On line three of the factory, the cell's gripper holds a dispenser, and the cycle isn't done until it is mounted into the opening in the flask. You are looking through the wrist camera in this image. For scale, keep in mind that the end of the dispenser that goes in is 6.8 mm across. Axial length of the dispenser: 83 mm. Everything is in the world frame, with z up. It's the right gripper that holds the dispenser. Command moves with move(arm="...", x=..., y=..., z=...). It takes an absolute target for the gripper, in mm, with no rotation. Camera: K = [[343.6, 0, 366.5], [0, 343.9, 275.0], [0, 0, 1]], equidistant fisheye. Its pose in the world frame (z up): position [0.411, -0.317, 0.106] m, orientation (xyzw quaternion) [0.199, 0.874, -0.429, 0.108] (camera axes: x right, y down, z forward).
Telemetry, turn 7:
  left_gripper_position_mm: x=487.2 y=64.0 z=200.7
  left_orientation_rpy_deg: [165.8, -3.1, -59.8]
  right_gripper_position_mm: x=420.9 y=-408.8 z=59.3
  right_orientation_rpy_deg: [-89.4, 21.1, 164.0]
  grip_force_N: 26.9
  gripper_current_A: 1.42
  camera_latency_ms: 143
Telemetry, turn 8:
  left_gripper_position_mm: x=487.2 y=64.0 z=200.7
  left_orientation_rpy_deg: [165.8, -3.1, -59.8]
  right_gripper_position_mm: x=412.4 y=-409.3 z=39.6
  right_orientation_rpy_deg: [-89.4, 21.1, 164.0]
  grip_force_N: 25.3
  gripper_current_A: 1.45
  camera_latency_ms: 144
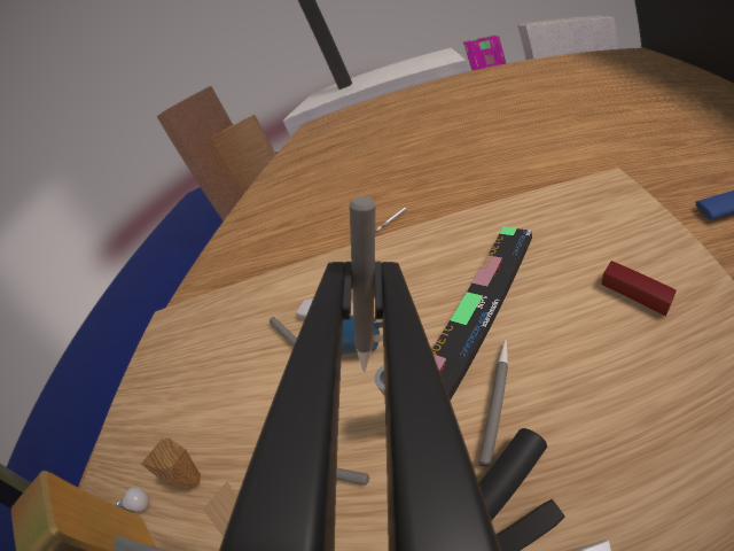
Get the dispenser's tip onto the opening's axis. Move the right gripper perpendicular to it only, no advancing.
move(arm="right", x=405.0, y=-414.8, z=39.6)
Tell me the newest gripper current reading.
1.45 A
